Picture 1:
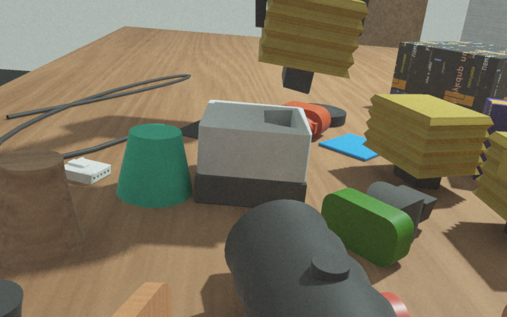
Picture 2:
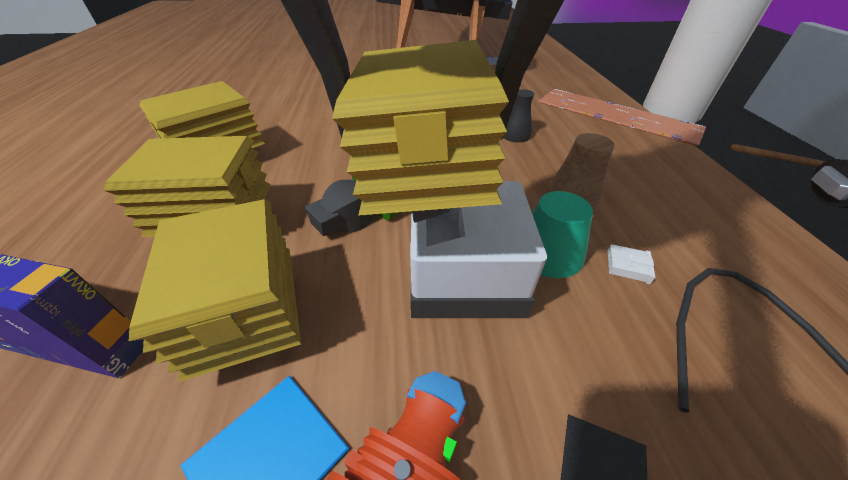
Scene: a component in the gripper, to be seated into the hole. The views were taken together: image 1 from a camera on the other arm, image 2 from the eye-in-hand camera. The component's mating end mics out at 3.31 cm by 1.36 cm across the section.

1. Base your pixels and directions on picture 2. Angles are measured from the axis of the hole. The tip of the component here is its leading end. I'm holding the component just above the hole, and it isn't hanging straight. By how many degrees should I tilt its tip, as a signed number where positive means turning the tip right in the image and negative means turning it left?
-5.9°
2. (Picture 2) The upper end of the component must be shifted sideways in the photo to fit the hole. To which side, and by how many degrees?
Right, 5.9°
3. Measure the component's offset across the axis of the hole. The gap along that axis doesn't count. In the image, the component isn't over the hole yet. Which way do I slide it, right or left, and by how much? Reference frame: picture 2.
Right, 5.9 mm
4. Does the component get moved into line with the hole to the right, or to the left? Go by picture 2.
right
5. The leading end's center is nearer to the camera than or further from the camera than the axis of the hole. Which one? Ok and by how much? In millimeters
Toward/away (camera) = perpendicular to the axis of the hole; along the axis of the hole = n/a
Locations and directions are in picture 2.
nearer, 8.4 mm
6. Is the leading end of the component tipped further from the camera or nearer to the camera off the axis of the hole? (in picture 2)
nearer
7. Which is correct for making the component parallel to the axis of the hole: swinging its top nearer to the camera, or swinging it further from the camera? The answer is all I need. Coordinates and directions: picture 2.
nearer
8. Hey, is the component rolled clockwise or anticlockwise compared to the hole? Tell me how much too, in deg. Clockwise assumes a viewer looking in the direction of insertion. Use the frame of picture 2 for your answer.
0.0°
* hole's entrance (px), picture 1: (279, 117)
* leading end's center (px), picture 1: (294, 83)
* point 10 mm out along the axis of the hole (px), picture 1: (281, 99)
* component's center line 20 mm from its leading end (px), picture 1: (302, 47)
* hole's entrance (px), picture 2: (444, 217)
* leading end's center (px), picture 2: (431, 197)
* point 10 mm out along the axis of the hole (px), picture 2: (445, 199)
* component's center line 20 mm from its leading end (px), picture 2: (427, 152)
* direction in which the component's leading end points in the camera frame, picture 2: [0.09, 0.75, 0.65]
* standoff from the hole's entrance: 17.3 mm
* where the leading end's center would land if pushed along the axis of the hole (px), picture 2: (430, 229)
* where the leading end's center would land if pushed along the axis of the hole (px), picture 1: (290, 114)
